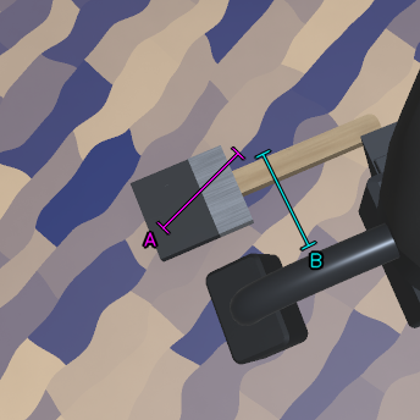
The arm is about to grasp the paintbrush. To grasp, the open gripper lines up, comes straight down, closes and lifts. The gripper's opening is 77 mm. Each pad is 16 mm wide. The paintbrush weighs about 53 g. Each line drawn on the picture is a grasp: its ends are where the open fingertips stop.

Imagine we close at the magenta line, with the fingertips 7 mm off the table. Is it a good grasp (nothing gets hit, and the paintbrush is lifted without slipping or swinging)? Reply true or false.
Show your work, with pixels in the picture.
Open fingertips: (163, 227) and (238, 153)
Way in: a finger hits the paintbrush at (153, 220).
Answer: false
